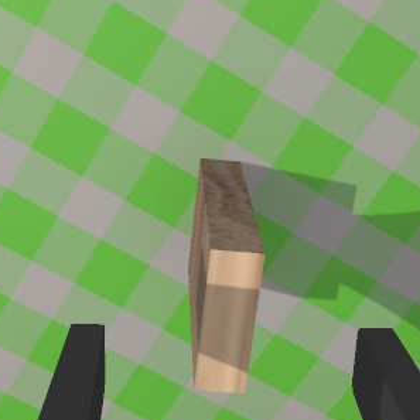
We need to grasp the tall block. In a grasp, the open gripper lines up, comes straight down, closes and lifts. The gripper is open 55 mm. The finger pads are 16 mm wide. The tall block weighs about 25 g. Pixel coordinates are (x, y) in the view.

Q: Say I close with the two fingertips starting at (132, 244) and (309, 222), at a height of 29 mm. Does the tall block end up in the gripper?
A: Yes
